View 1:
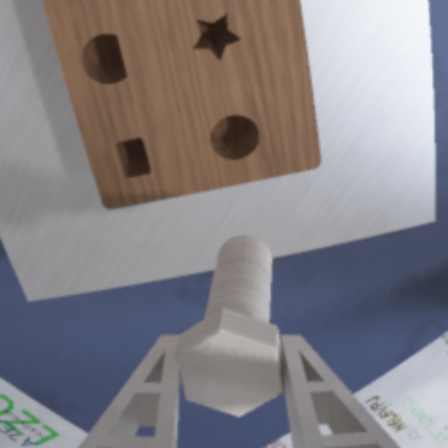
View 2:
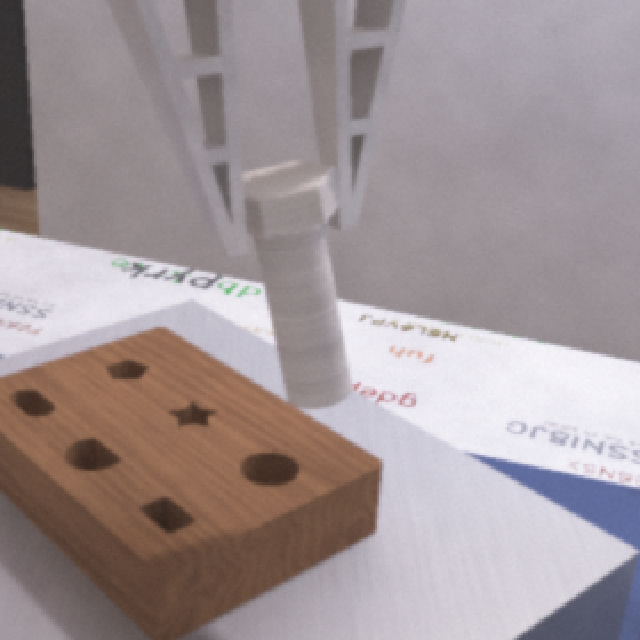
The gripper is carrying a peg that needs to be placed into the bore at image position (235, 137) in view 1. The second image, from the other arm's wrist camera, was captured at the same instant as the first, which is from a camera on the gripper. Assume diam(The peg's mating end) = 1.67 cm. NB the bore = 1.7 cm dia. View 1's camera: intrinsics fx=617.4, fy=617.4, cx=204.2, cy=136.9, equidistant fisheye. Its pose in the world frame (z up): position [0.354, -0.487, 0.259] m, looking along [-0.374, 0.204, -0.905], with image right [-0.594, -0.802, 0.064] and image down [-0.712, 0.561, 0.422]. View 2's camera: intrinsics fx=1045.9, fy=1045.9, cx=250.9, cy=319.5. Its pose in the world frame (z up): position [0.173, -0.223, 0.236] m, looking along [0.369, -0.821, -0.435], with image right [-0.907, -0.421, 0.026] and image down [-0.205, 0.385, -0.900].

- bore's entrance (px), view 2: (269, 468)

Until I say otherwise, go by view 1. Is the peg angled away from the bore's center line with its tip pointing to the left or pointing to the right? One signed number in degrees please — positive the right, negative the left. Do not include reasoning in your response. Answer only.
9

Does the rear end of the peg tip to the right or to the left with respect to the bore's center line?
left
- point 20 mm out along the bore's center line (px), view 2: (271, 407)

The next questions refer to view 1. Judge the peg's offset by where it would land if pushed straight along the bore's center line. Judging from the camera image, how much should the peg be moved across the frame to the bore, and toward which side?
6 mm toward the right

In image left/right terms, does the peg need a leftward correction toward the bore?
No

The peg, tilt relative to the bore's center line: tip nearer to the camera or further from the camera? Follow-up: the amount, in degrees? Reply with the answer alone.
further, 9 degrees

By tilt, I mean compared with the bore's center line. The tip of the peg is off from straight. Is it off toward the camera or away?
away

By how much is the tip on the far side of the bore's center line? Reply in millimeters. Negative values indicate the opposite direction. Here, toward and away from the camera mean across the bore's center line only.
23

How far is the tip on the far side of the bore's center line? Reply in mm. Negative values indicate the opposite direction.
23
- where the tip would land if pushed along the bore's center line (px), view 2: (311, 514)
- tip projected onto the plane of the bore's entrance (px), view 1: (232, 197)
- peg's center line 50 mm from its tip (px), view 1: (231, 360)
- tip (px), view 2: (319, 392)
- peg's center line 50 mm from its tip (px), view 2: (283, 204)
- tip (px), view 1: (244, 259)

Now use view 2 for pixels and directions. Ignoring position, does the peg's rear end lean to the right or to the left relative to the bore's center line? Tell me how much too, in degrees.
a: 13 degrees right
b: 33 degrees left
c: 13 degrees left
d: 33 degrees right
c
